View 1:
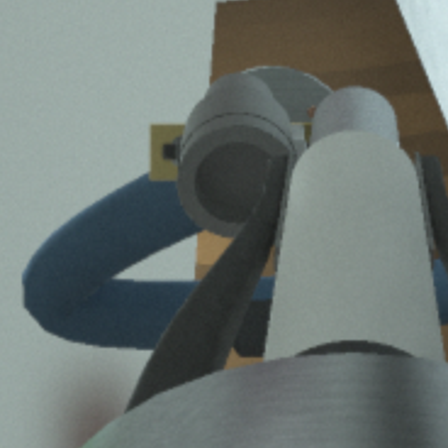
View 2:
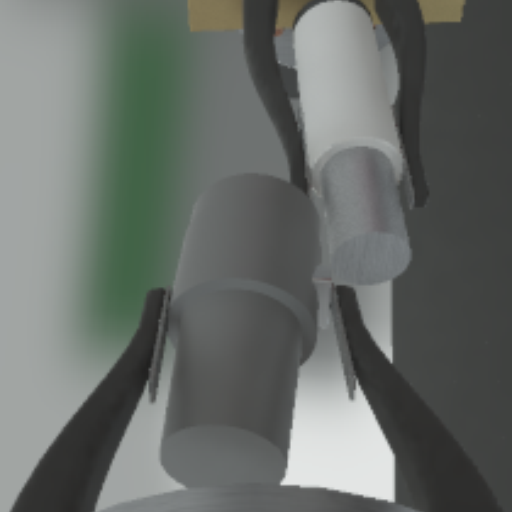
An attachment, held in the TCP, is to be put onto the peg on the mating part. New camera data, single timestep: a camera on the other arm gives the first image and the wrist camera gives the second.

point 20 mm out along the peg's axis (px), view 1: (354,96)
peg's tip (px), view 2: (371,259)
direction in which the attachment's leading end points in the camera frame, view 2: [0.12, -0.70, 0.71]
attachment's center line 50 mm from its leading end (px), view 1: (238,123)
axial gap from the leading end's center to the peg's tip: 2.5 mm
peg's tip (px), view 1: (354,126)
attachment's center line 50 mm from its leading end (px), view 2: (233,389)
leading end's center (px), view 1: (238,183)
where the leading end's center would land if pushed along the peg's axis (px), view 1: (237,188)
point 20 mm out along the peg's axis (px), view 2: (381,321)
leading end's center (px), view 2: (256,224)
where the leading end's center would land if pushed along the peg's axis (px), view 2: (255,217)

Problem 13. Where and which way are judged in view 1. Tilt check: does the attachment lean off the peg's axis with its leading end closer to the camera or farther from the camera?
closer

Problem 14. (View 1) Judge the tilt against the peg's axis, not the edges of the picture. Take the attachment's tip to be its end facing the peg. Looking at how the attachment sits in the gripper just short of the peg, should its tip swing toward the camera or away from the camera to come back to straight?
Its tip should swing 6.5° away from the camera.

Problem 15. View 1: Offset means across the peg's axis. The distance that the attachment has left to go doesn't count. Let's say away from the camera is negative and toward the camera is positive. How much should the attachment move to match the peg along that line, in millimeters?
+21.4 mm

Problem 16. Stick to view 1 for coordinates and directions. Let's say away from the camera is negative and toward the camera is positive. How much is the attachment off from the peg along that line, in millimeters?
-21.4 mm

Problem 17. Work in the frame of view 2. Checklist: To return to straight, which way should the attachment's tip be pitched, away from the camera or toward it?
The tip should be pitched 6.2° toward the camera.

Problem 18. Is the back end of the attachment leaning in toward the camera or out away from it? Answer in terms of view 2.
toward

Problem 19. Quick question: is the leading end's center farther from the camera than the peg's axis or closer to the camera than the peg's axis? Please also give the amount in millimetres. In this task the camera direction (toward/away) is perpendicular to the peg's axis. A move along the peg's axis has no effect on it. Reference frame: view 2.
closer, 20.4 mm
